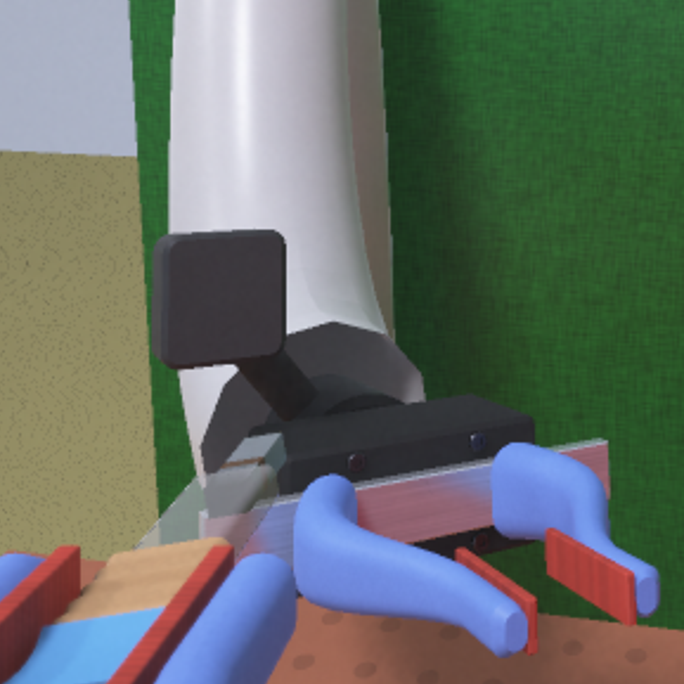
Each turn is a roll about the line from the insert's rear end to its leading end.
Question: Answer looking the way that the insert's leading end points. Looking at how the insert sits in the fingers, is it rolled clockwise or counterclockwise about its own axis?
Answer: Counterclockwise
